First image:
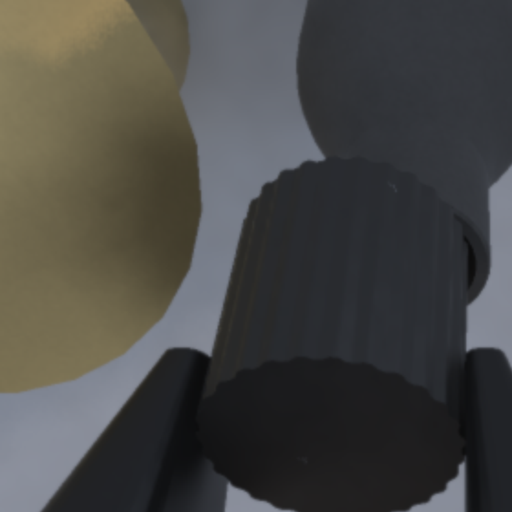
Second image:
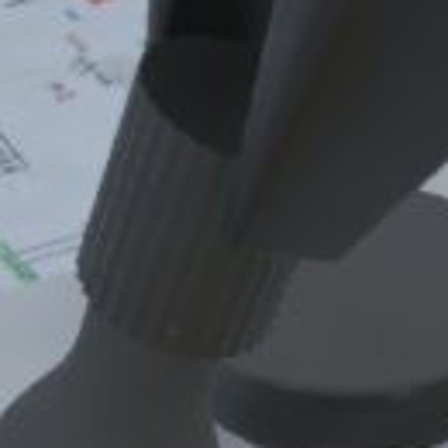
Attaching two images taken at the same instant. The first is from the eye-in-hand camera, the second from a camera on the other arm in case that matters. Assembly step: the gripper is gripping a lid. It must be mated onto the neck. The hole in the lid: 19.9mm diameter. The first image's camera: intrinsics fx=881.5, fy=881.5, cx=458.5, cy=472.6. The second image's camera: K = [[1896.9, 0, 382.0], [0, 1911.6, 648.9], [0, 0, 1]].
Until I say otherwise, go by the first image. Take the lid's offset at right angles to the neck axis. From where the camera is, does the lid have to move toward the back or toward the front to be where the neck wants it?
back
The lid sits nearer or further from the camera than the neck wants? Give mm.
Nearer, 1.6 mm.
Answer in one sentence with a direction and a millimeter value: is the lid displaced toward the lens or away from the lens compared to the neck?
It is displaced 1.6 mm toward the lens.
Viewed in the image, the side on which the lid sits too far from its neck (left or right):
Left
